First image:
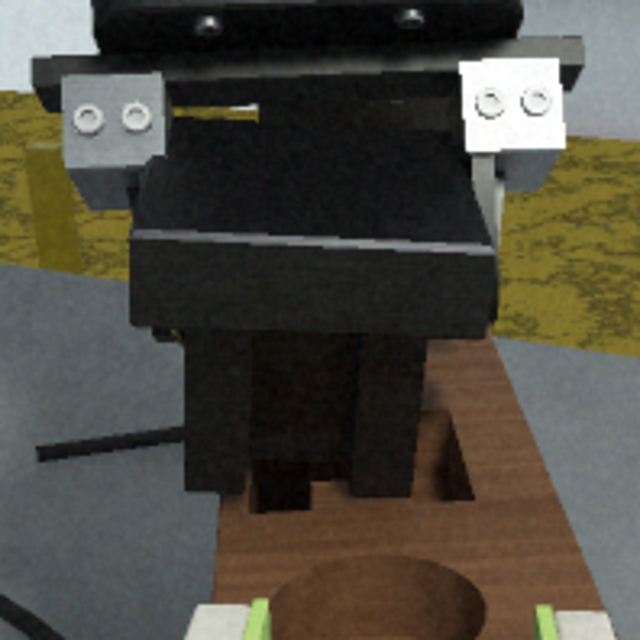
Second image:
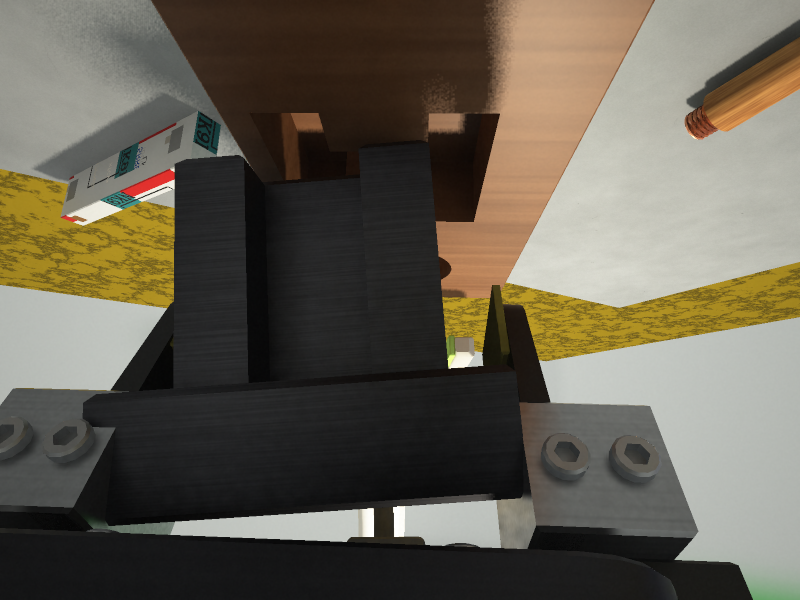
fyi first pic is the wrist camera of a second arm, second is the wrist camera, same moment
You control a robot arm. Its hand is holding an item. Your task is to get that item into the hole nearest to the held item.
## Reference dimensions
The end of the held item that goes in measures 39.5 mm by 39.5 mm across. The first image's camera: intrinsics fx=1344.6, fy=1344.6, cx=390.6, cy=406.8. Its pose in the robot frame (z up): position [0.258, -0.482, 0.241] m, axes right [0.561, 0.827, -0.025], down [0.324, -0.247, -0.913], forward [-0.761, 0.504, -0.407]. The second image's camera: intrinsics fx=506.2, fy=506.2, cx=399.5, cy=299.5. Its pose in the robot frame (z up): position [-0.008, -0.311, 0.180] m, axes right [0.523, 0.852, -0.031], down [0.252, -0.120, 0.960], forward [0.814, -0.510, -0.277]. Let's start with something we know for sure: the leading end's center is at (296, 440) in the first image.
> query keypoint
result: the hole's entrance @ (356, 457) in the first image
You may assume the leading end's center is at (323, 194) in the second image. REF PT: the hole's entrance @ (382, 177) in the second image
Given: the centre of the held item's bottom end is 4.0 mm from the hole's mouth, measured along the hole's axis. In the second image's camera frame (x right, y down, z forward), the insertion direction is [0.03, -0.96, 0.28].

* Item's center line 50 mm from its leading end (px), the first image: (310, 187)
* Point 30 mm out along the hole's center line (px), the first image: (350, 306)
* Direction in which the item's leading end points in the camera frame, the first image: [-0.08, 0.86, 0.50]
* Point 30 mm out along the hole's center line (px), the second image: (375, 327)
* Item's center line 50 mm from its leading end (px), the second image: (336, 462)
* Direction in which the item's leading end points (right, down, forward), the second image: [-0.07, -0.98, 0.17]
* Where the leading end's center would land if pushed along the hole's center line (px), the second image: (325, 175)
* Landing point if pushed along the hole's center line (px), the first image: (297, 459)
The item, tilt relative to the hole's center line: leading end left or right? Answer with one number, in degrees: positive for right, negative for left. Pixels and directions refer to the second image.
-6.5
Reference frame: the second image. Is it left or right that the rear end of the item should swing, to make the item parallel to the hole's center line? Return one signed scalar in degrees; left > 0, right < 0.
6.5
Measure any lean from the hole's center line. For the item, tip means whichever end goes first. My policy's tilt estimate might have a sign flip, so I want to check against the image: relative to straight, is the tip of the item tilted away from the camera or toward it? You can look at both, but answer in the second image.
The tip is tilted toward the camera.
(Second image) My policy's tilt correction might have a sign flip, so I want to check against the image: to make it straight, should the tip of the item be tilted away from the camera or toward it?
The tip should be tilted away from the camera.
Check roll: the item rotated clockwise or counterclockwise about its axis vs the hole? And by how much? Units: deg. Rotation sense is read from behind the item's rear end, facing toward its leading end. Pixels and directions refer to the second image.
0.0 degrees
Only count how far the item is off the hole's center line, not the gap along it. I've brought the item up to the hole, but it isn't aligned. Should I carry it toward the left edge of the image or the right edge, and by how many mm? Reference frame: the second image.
The right edge, 11.0 mm
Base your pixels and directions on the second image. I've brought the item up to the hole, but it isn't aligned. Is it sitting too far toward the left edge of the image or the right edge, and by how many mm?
The left edge, 11.0 mm
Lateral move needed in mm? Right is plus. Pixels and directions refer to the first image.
11.1 mm
